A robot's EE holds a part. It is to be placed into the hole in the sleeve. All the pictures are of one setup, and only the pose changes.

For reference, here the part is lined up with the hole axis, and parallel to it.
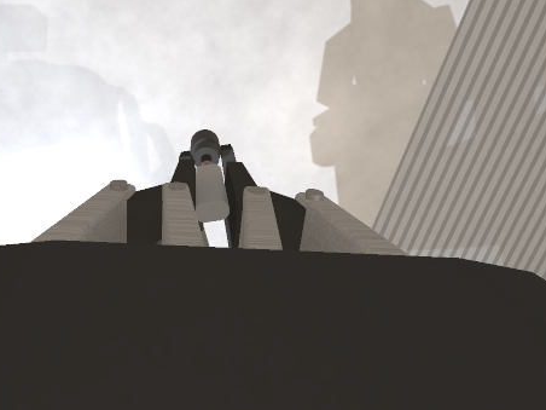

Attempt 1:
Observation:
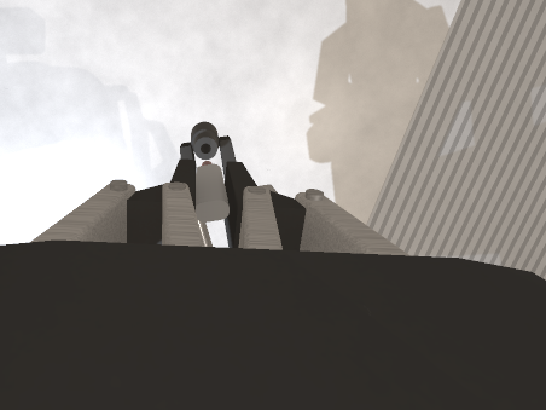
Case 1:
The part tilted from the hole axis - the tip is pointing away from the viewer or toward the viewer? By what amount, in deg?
0°
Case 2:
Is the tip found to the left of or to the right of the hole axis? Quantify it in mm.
0.2 mm left

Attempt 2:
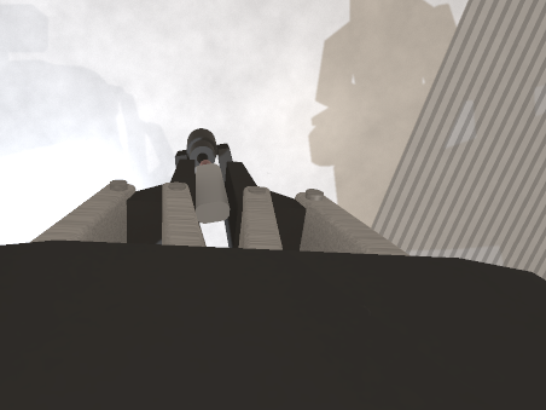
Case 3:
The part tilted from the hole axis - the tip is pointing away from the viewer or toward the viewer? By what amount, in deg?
1° toward
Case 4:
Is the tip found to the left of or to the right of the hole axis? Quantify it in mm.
1.1 mm right

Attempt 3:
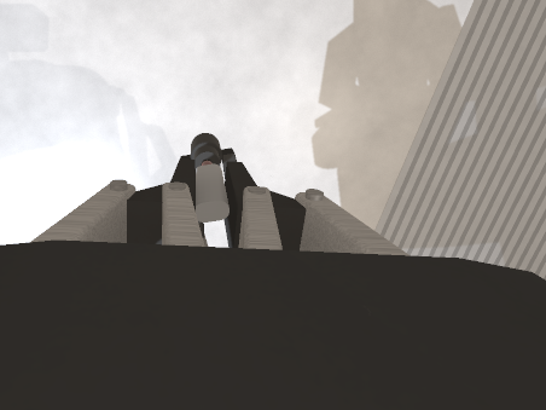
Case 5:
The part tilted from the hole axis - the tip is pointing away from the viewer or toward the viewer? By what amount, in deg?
0°
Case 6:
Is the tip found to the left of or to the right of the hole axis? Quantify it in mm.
0.0 mm

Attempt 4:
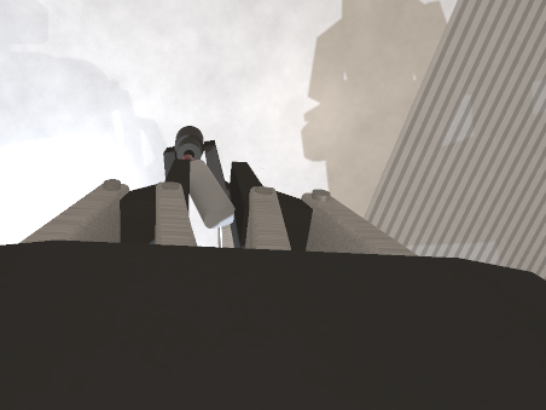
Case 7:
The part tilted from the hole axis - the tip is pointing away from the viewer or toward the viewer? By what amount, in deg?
6° toward
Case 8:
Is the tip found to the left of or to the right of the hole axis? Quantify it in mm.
0.7 mm left

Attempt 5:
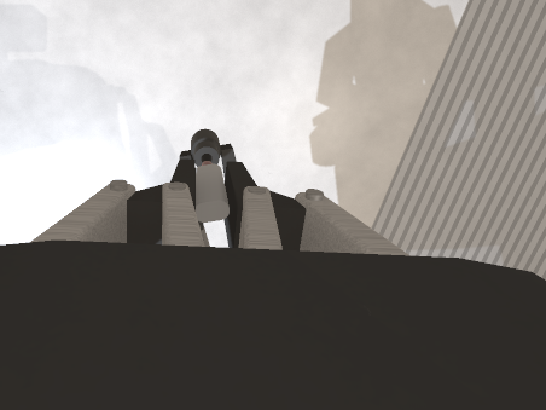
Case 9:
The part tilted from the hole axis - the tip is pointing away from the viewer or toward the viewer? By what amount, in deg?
0°
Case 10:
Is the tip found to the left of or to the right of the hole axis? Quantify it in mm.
0.1 mm left

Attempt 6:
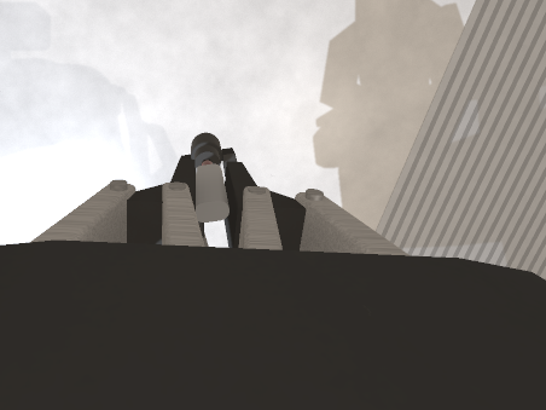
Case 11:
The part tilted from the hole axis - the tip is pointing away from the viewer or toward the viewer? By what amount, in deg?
0°
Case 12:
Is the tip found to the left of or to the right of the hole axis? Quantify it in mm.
0.0 mm
